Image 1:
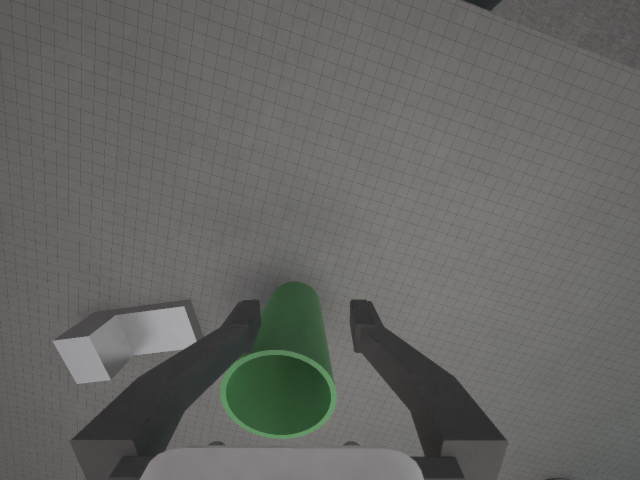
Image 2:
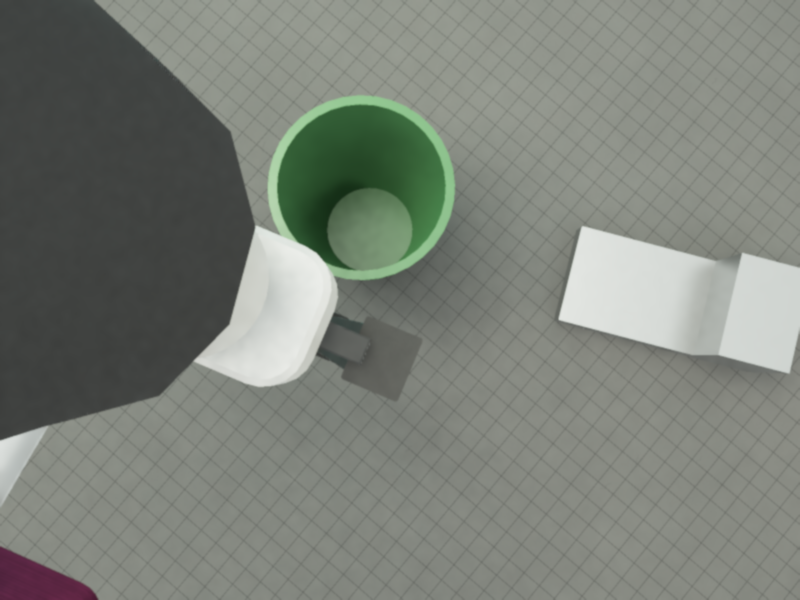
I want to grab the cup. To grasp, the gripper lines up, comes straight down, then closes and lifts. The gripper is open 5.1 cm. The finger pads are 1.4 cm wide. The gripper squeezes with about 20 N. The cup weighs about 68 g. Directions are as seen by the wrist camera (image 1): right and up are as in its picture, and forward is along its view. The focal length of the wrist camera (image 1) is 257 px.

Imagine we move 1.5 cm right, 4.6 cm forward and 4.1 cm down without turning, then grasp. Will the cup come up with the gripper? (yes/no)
yes

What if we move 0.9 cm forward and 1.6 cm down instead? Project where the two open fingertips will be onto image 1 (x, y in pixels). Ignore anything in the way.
(264, 335) and (348, 335)

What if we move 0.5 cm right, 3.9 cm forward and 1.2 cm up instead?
(280, 281) and (350, 280)

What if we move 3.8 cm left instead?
(193, 312) and (282, 312)

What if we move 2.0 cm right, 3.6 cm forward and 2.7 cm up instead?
(300, 260) and (372, 260)
